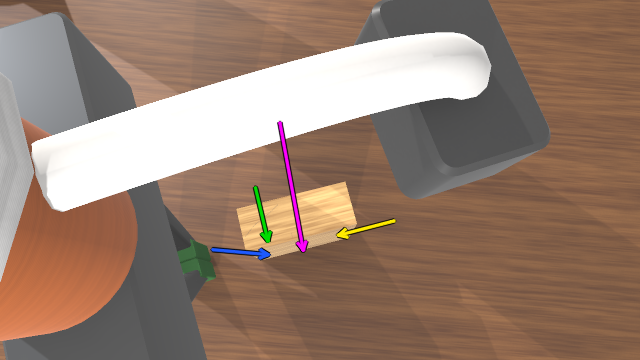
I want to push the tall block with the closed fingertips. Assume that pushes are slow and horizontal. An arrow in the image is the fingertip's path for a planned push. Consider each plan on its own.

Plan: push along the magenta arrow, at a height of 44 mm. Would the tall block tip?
Yes.

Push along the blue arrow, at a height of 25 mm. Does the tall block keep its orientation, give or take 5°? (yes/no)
no
